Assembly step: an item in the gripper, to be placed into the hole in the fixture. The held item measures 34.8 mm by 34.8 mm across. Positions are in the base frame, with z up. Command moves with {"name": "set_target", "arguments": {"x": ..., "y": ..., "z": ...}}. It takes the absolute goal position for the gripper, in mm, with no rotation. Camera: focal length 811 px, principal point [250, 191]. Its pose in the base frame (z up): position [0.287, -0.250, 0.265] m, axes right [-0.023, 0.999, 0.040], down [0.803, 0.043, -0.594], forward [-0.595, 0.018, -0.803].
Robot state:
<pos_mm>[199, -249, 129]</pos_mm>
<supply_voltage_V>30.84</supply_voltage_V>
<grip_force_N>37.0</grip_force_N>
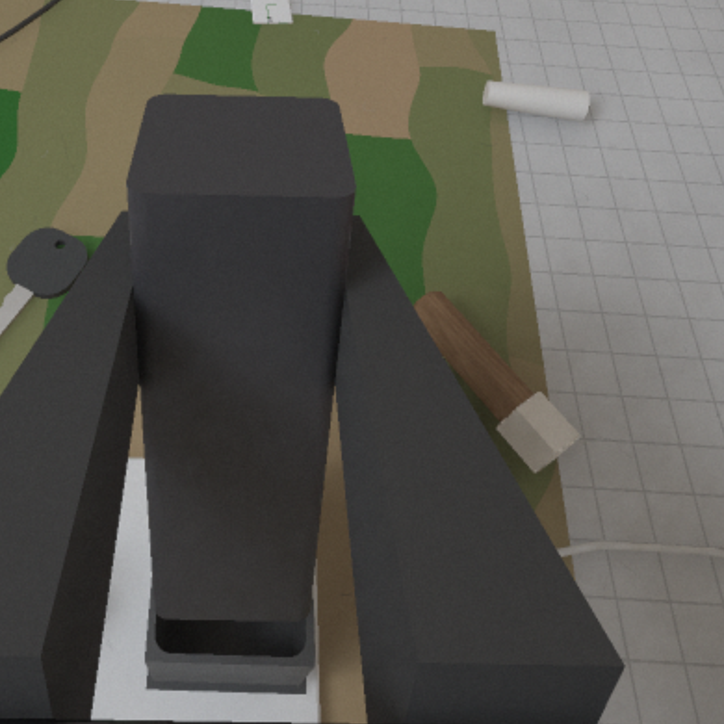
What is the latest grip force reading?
37.0 N
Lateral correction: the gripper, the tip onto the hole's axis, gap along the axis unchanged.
{"name": "set_target", "arguments": {"x": 201, "y": -249, "z": 129}}
